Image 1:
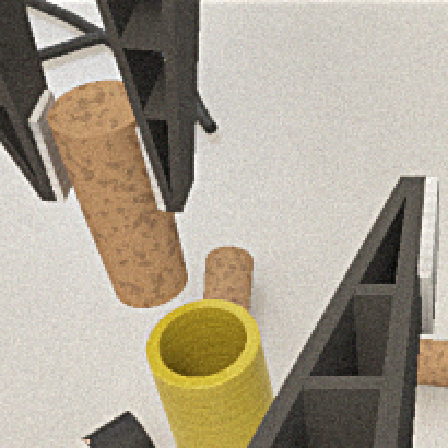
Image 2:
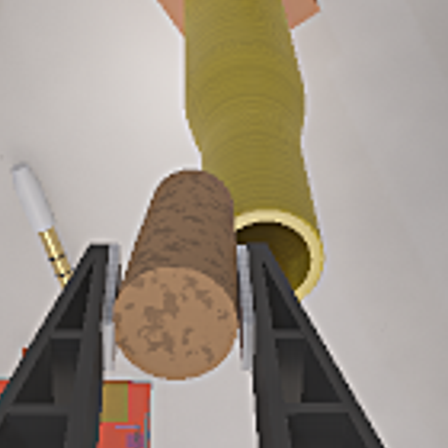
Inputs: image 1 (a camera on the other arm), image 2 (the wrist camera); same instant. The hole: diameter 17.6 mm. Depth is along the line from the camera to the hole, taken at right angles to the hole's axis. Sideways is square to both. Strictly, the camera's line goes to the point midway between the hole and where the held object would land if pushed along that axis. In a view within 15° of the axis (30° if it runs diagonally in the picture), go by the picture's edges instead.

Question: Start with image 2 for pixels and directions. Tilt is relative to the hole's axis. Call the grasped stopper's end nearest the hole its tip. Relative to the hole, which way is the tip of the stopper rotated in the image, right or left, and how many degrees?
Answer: Right, 3.0 degrees
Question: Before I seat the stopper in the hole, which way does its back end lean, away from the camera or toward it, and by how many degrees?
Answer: Toward the camera, by 6.8 degrees.
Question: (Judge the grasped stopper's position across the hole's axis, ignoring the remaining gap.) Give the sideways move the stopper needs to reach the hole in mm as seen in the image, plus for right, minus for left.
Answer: +12.5 mm
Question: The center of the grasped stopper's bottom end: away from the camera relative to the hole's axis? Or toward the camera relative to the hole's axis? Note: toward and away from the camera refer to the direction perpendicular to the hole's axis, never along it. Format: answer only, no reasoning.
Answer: toward
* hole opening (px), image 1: [202, 341]
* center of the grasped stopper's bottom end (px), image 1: [151, 283]
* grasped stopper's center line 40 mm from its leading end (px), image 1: [104, 130]
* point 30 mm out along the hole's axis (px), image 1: [175, 244]
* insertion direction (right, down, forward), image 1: [-0.03, 0.67, 0.75]
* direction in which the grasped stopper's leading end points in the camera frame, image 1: [0.02, 0.75, 0.66]
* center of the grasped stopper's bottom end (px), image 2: [192, 208]
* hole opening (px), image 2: [264, 262]
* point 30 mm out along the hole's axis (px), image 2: [276, 356]
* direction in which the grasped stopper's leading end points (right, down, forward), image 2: [0.02, -0.42, 0.91]
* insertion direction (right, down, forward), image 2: [-0.04, -0.52, 0.85]
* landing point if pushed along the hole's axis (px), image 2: [192, 203]
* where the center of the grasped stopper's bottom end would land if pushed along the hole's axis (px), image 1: [153, 289]
